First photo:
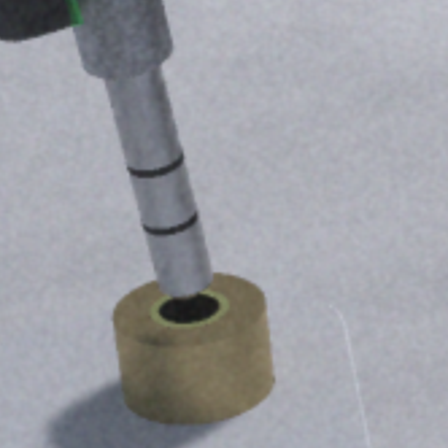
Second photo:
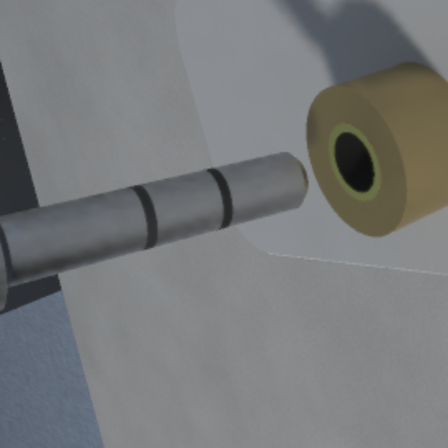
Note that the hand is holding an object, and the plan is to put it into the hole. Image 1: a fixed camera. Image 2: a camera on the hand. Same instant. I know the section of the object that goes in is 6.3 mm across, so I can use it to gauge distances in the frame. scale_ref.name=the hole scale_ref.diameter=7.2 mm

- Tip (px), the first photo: (188, 287)
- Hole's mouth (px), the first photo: (189, 308)
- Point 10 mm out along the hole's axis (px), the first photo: (180, 231)
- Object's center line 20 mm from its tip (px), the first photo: (148, 135)
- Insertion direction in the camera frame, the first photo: [0.06, 0.88, 0.46]
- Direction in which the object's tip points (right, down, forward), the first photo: [0.17, 0.83, 0.52]
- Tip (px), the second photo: (297, 178)
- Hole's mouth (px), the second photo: (354, 162)
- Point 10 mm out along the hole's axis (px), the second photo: (275, 193)
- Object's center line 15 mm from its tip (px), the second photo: (159, 212)
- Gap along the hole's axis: 4.9 mm
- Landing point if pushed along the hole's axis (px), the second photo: (334, 163)
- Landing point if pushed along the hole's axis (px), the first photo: (192, 324)

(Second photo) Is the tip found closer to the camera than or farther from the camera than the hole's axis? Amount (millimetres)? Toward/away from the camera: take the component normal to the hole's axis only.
3.8 mm farther

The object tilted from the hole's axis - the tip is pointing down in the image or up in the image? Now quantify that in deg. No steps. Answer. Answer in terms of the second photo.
7 deg down

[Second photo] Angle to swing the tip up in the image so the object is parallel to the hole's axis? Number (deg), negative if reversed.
+7

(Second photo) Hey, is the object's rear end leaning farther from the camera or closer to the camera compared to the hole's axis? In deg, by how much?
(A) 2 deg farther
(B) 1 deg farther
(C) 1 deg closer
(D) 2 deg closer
A

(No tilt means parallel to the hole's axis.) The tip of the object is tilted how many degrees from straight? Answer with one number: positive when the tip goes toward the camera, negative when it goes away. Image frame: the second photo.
+2°
